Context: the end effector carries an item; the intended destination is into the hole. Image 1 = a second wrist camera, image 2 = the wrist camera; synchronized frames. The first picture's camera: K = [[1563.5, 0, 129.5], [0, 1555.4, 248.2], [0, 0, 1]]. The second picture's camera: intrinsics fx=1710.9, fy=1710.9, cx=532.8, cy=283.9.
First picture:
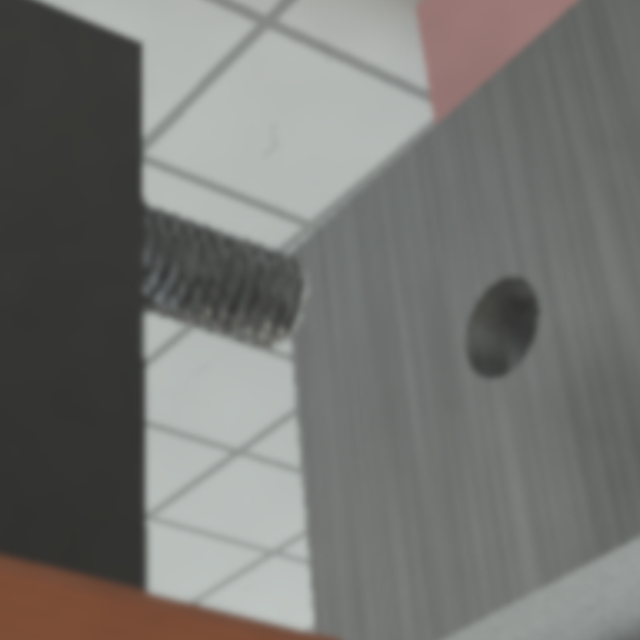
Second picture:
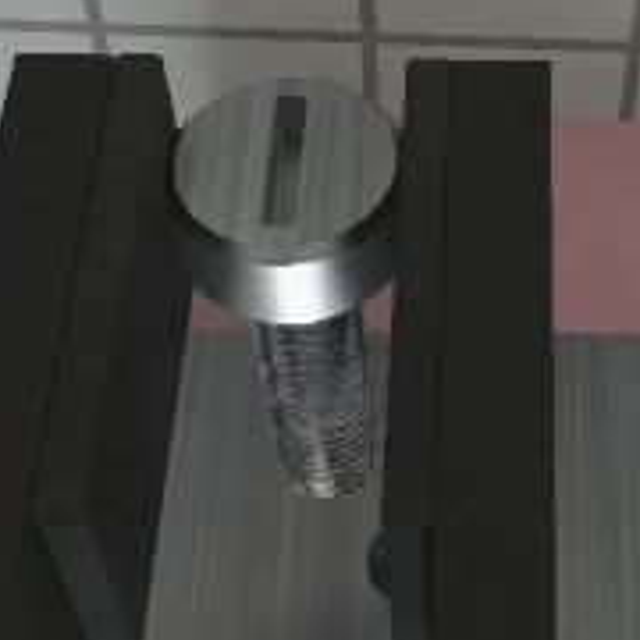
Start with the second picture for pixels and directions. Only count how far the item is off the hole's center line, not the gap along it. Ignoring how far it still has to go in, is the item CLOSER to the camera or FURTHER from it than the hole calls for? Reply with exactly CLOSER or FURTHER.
FURTHER
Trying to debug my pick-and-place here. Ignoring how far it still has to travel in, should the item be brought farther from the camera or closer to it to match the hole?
Closer
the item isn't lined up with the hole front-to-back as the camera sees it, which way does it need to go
forward, toward the camera
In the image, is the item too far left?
Yes
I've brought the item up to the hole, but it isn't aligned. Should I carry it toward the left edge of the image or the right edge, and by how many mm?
The right edge, 4.6 mm
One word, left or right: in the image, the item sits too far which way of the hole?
left
